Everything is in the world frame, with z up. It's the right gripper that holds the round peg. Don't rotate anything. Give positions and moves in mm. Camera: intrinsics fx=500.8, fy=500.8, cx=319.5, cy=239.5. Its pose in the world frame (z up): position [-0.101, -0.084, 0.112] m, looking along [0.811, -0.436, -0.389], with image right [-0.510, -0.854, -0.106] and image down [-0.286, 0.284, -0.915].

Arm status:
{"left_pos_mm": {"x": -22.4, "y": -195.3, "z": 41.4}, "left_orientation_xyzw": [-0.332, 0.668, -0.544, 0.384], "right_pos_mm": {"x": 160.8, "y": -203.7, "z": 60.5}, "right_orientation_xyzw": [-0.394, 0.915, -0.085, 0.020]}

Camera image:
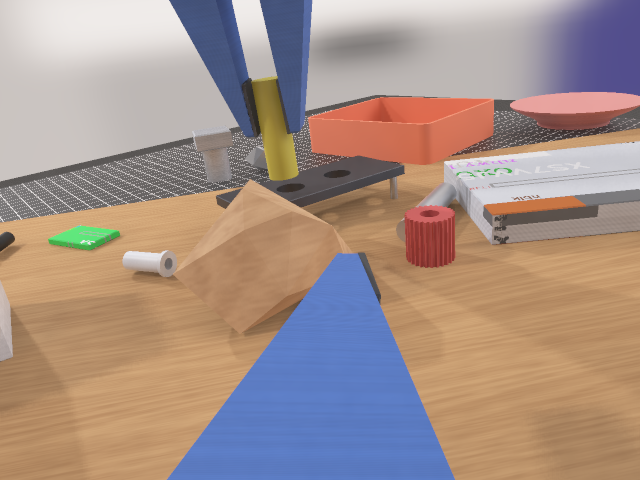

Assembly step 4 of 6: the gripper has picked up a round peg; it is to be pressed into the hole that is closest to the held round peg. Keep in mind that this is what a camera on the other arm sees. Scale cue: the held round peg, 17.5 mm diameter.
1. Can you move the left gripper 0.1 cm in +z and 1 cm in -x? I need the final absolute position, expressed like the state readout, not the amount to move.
{"x": -32.4, "y": -195.3, "z": 42.4}

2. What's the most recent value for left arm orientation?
[-0.332, 0.668, -0.544, 0.384]
